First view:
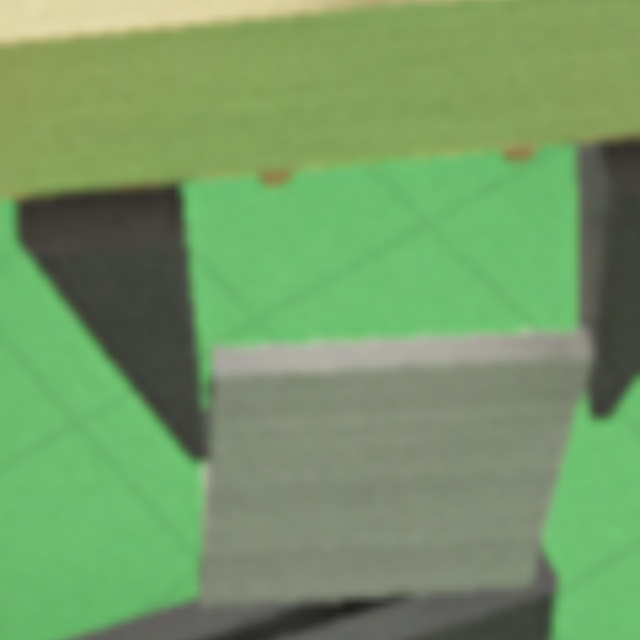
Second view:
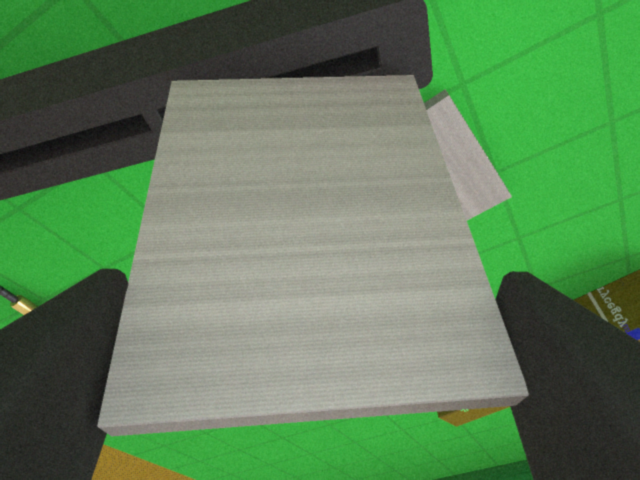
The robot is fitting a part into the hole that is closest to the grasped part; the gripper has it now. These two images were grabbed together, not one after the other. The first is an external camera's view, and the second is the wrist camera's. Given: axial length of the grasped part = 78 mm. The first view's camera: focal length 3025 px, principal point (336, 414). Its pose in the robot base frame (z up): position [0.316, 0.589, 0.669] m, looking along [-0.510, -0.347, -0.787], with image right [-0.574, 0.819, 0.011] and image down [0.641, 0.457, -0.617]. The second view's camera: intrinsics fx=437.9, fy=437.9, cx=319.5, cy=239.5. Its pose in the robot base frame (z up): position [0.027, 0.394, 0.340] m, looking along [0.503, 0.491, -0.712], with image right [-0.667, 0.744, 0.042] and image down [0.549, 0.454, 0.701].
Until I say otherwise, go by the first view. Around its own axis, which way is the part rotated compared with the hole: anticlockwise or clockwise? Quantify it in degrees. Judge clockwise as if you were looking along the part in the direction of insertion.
16 degrees clockwise

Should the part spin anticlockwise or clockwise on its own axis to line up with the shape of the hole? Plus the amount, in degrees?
16 degrees anticlockwise

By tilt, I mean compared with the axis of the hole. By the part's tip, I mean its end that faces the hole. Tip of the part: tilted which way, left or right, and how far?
3° to the left

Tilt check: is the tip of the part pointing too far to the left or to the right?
left

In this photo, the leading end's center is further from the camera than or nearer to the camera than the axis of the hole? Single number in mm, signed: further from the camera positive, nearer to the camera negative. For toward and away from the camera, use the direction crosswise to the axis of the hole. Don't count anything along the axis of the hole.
+3

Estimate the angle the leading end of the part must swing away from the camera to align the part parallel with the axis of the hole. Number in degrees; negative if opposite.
-8

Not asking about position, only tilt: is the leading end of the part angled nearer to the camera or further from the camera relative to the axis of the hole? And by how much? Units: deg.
8 degrees further
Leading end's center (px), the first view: (364, 584)
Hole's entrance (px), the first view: (322, 611)
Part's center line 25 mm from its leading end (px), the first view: (375, 516)
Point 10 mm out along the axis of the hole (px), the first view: (323, 578)
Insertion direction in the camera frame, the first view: [-0.01, 0.62, 0.79]
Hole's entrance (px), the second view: (265, 89)
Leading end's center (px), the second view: (295, 86)
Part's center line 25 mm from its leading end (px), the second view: (300, 156)
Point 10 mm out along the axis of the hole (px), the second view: (263, 109)
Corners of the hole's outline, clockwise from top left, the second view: (155, 110), (376, 47), (380, 68), (166, 127)
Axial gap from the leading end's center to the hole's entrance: 4 mm
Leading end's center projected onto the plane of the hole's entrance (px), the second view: (295, 80)
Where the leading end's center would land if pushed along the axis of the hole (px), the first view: (364, 596)
